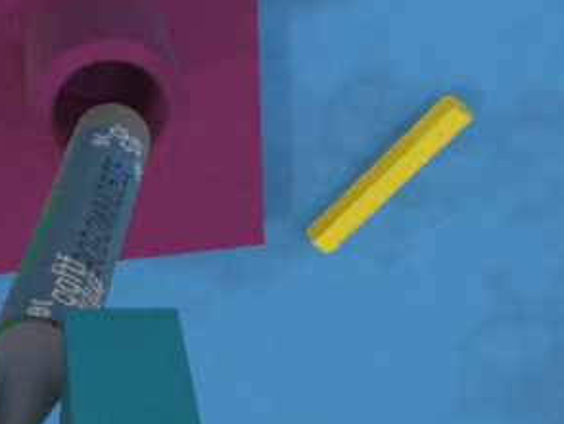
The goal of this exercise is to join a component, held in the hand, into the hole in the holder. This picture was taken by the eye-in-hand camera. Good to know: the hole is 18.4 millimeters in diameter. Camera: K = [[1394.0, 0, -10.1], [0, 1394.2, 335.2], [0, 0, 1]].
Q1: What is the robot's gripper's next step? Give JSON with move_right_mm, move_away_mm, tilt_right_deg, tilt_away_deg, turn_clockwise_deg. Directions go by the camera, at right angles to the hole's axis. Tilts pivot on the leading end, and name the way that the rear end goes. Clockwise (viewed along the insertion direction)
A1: {"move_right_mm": 0.0, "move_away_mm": 0.0, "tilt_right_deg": 11, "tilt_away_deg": 3, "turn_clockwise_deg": 0}
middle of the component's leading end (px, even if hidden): [112, 137]
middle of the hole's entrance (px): [108, 115]
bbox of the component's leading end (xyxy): [81, 107, 144, 166]
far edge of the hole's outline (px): [118, 165]
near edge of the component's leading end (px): [107, 107]
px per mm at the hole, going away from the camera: 5.7
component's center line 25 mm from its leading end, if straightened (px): [126, 207]
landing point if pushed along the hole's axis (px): [108, 115]
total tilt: 11.9°
